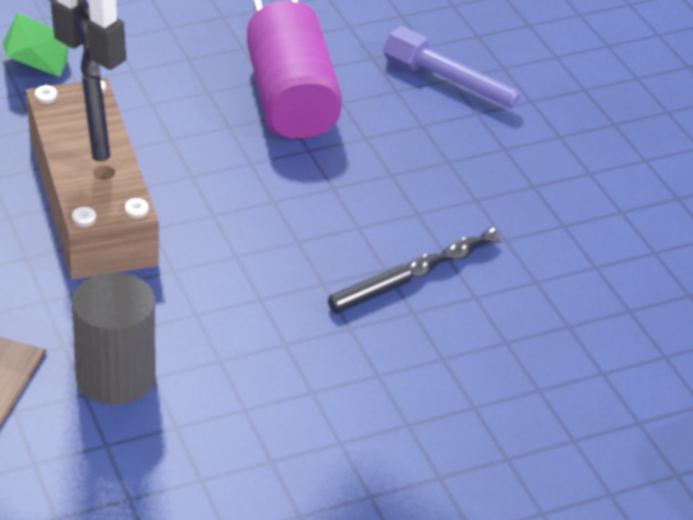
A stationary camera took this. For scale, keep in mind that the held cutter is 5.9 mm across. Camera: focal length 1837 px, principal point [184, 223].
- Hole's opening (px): [104, 172]
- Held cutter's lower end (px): [101, 158]
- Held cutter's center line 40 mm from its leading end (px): [85, 33]
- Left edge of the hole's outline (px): [92, 172]
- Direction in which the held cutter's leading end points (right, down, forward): [0.10, 0.91, 0.41]
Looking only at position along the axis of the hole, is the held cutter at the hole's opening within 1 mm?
No
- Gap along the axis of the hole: 4.9 mm
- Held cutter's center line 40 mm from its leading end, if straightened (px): [97, 50]
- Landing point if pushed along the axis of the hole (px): [101, 171]
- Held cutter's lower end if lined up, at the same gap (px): [103, 159]
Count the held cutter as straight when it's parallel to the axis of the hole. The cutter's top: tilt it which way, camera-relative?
Toward the camera.
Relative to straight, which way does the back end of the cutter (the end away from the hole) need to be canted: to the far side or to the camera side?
Camera side
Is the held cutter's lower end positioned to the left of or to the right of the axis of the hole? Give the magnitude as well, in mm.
Left, 0.6 mm
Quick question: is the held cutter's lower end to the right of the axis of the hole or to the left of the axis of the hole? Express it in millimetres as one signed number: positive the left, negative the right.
0.6
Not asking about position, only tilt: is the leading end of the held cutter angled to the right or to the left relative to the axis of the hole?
Right
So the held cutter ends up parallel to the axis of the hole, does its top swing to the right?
Yes
